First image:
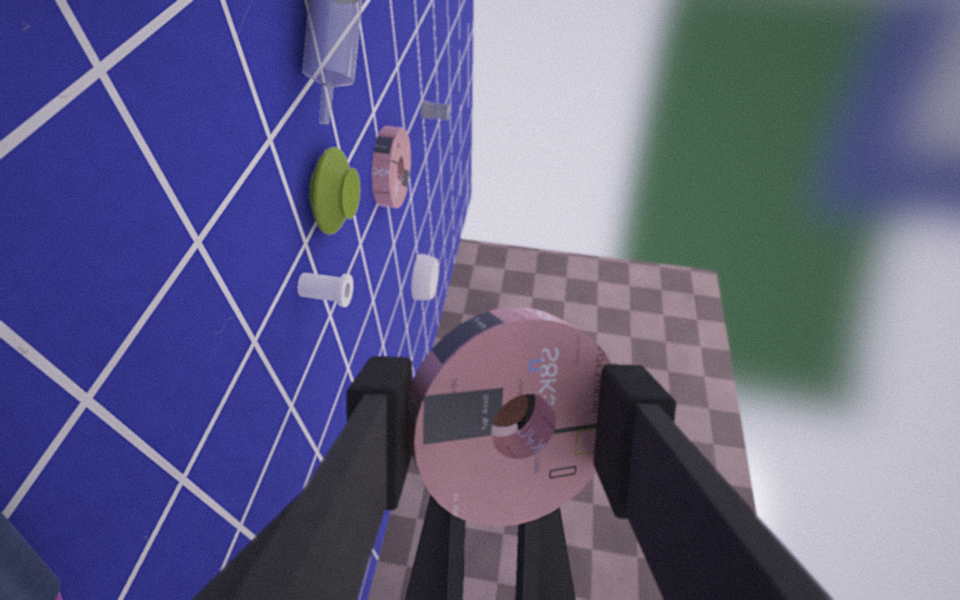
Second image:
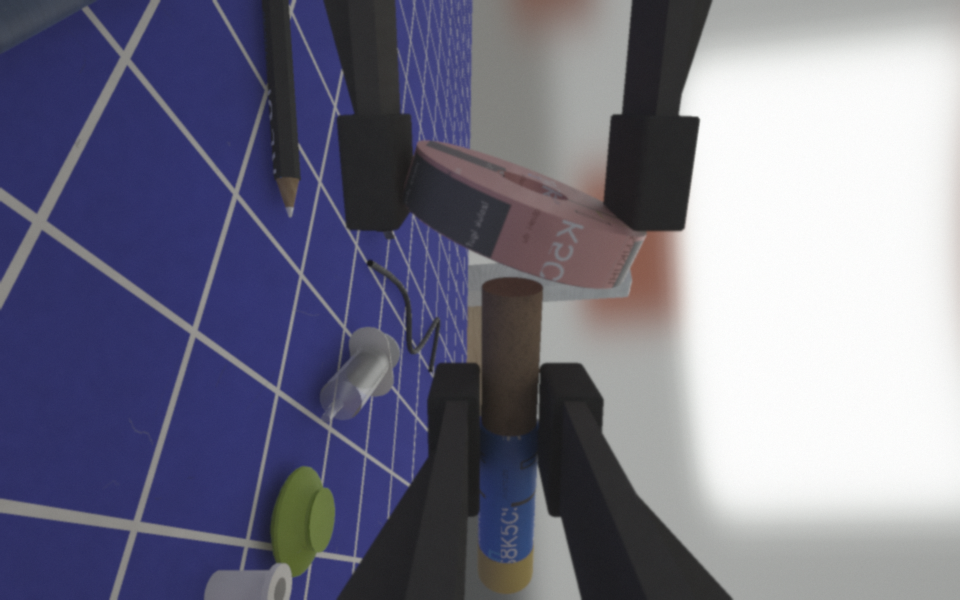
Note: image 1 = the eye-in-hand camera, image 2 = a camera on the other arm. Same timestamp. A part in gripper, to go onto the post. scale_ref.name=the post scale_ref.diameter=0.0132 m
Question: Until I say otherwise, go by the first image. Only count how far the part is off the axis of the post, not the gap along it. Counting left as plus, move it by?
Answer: 0.7 mm
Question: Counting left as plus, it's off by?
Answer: -0.7 mm
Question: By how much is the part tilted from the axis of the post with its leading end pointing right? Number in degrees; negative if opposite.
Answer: -19.4
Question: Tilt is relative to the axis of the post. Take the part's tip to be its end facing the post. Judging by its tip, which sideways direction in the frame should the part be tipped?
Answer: Right
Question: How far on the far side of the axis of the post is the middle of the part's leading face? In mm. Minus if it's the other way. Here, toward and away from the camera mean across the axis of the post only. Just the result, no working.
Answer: -3.7
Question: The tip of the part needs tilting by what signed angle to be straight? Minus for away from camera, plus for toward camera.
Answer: -5.0°
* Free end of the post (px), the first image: (502, 403)
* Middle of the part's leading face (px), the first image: (505, 406)
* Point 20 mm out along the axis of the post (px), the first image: (506, 438)
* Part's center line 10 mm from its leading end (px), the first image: (522, 424)
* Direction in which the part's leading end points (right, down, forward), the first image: [-0.33, -0.23, 0.91]
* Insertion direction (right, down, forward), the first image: [0.01, -0.19, 0.98]
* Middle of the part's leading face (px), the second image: (513, 233)
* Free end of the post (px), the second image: (512, 286)
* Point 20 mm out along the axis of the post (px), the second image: (514, 192)
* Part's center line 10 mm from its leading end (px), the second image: (531, 189)
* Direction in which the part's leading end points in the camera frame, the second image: [-0.34, 0.87, 0.36]
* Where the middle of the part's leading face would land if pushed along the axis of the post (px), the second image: (512, 280)
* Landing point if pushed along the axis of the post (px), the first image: (504, 390)
